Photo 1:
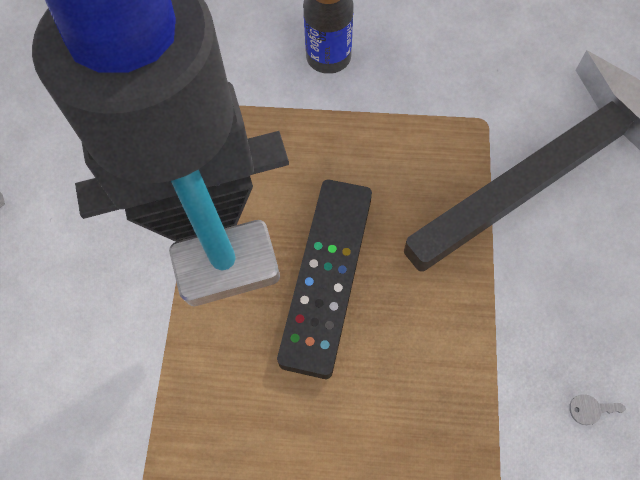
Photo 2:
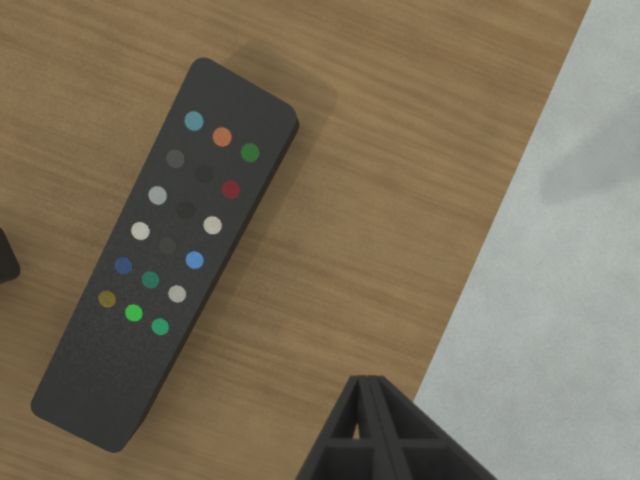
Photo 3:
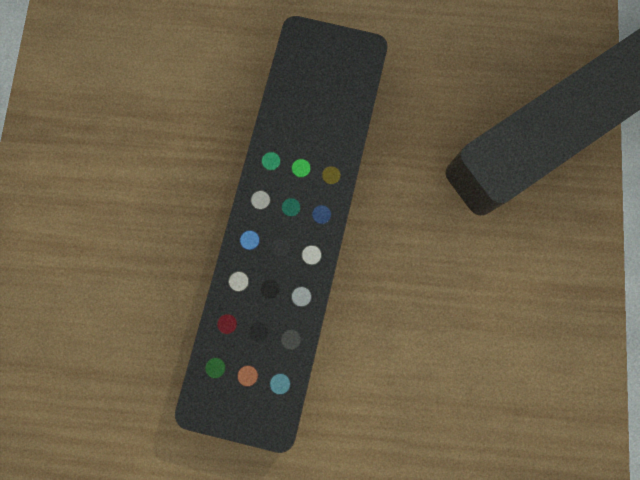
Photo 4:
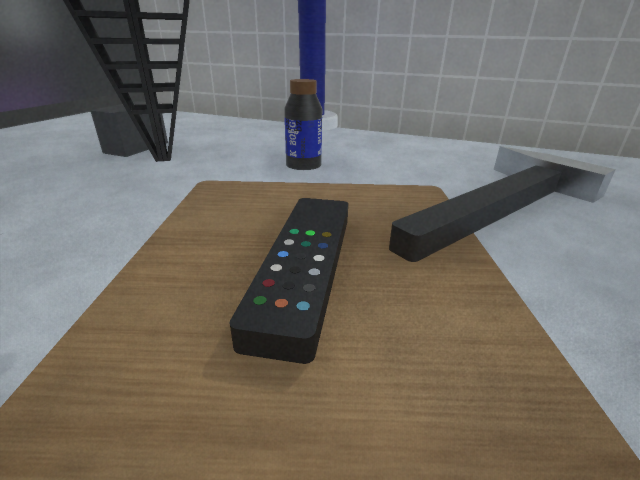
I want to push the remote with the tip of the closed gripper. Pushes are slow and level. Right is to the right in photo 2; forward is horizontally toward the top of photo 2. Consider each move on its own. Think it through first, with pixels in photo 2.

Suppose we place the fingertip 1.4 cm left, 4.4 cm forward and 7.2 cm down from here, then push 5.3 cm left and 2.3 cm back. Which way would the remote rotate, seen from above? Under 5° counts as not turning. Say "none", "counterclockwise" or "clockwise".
Center of mass: (164, 266)
Path: (315, 198) to (191, 253)
The line of the push goes through the center of mass.
The fingertip meets that side 53° from head-on, so it slides along it, and the force ends up right of the center of mass.
That turns it counterclockwise.
Answer: counterclockwise

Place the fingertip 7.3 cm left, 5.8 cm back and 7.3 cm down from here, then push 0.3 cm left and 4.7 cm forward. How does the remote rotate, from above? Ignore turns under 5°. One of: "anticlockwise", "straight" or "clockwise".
Center of mass: (164, 266)
Path: (184, 423) to (173, 324)
The line of the push goes through the center of mass.
The fingertip meets that side 58° from head-on, so it slides along it, and the force ends up left of the center of mass.
That turns it clockwise.
Answer: clockwise

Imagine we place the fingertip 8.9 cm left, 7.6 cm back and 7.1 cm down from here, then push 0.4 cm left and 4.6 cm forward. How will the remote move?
Center of mass: (164, 266)
Path: (150, 461) to (135, 366)
Looking along the push, its line passes 1.9 cm left of the center of mass.
Pushing on the left turns it clockwise.
Answer: It slides, and turns clockwise by about 15° (seen from above).

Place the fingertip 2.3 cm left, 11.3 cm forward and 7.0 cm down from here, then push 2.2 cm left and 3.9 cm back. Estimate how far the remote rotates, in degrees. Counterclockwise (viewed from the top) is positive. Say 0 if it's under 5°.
Center of mass: (164, 266)
Path: (290, 14) to (236, 121)
The line of the push goes through the center of mass.
That leaves almost no lever to turn it.
Answer: 0

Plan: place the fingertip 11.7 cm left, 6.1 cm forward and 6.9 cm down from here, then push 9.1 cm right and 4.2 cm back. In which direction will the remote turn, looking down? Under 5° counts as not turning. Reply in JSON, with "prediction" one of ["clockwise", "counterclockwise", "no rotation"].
Center of mass: (164, 266)
Path: (55, 154) to (283, 258)
Looking along the push, its line passes 2.5 cm left of the center of mass.
Pushing on the left turns it clockwise.
Answer: {"prediction": "clockwise"}

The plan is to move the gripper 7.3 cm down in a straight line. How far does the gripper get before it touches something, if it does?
Path of the gripper's tip: (366, 397) to (347, 300)
Height above the table: 8.1 cm to 0.8 cm
Nothing is in the way.
Answer: All the way

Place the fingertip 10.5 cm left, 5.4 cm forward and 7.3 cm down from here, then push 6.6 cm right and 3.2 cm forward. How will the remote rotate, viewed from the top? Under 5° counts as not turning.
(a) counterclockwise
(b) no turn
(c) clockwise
Center of mass: (164, 266)
Path: (94, 173) to (251, 92)
Looking along the push, its line passes 4.7 cm left of the center of mass.
Pushing on the left turns it clockwise.
Answer: c

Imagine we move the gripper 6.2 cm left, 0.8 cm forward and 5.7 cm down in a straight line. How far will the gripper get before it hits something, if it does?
Path of the gripper's tip: (366, 397) to (188, 291)
Height above the table: 8.1 cm to 2.4 cm
Nothing is in the way.
Answer: All the way
